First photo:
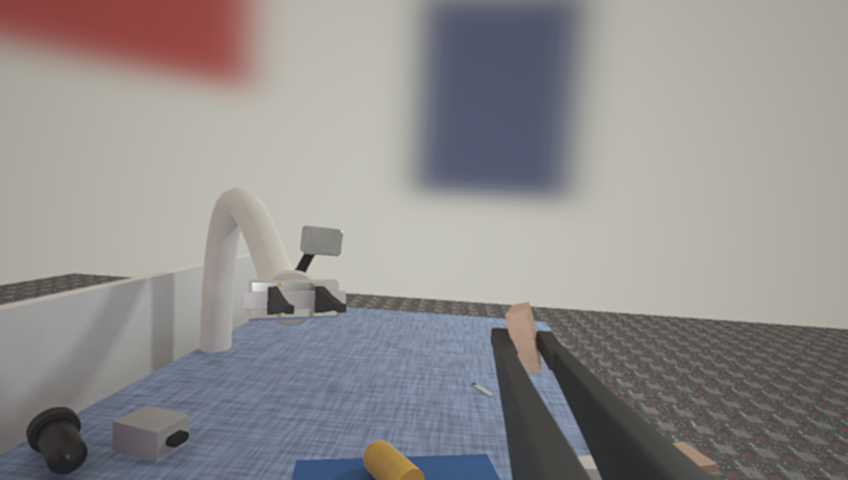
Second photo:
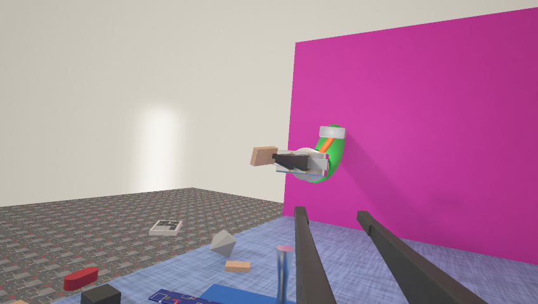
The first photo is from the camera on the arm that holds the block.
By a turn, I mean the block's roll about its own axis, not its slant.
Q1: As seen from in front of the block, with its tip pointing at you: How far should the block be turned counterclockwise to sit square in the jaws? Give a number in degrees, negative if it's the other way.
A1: 16
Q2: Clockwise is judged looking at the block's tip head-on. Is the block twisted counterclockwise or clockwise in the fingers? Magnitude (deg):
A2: clockwise, 16 degrees
